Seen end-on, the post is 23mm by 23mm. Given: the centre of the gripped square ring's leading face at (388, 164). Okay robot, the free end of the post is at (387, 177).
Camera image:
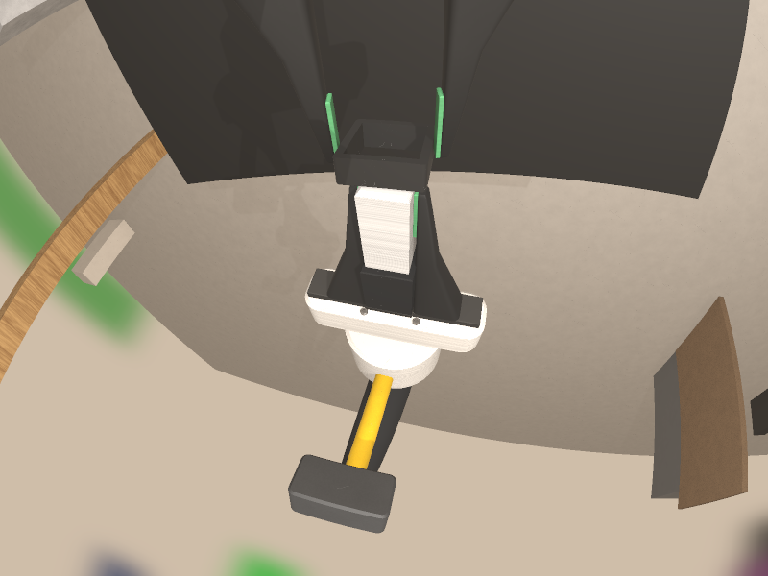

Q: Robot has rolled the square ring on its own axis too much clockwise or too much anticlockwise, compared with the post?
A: anticlockwise
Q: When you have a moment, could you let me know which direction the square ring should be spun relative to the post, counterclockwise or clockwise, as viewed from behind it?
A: Clockwise
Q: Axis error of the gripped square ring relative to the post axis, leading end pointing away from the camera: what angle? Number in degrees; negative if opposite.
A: -8
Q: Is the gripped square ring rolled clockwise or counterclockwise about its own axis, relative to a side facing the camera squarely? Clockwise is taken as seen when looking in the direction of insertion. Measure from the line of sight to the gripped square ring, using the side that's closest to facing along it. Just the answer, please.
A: clockwise
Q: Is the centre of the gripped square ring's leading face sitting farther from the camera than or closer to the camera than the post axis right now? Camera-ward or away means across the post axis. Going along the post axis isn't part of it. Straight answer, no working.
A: farther
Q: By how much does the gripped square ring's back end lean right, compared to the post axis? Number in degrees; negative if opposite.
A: +1
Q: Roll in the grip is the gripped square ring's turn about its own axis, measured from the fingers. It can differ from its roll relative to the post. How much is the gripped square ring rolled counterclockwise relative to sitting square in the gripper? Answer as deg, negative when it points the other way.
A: -13
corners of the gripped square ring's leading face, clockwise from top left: (358, 142), (435, 149), (426, 193), (335, 184)
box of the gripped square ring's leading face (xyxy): [335, 142, 435, 193]
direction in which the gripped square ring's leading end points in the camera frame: [0.03, 0.63, 0.78]
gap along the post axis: 5 mm
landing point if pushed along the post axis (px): (389, 173)
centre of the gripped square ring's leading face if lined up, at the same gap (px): (387, 169)
